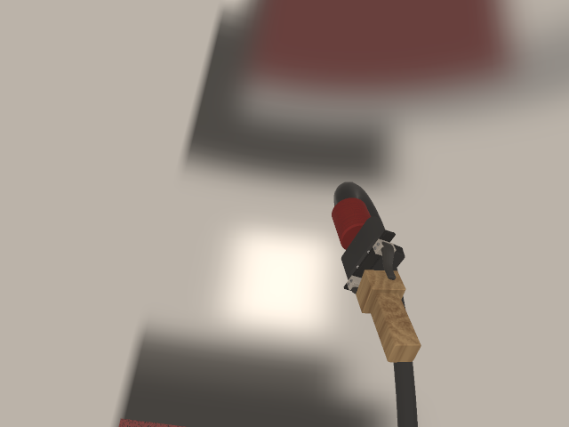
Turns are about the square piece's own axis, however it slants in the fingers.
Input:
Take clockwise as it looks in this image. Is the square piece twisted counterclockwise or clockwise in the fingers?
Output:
counterclockwise

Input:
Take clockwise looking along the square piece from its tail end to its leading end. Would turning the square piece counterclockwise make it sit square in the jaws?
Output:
yes
